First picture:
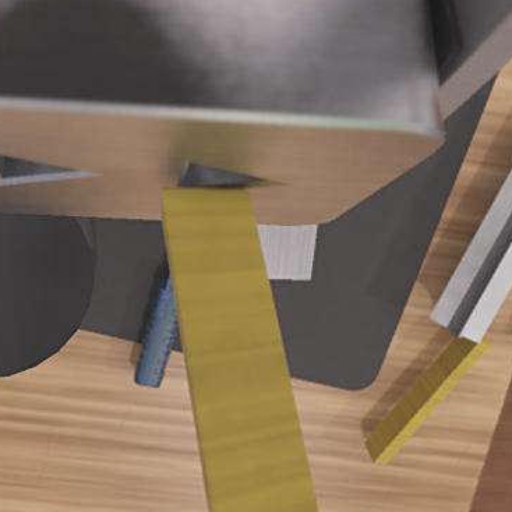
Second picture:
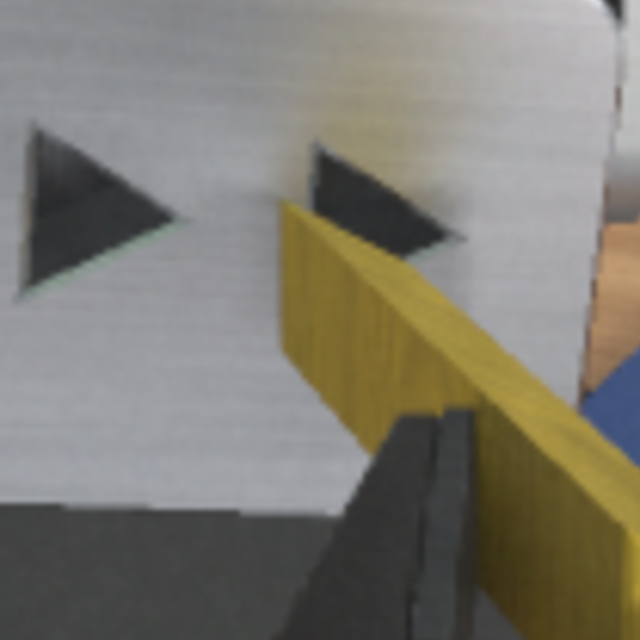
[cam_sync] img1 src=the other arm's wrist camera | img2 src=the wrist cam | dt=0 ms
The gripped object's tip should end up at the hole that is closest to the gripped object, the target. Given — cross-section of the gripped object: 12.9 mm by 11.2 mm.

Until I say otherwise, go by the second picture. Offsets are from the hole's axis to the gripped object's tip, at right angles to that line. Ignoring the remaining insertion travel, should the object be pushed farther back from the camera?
No.
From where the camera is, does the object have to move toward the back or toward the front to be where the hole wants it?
front
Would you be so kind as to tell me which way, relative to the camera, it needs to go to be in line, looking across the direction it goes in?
Toward the camera
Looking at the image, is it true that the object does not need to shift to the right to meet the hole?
No
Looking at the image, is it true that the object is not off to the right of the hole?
Yes
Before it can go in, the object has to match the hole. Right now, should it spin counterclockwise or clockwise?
clockwise
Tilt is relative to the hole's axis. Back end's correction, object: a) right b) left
b
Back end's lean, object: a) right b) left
a
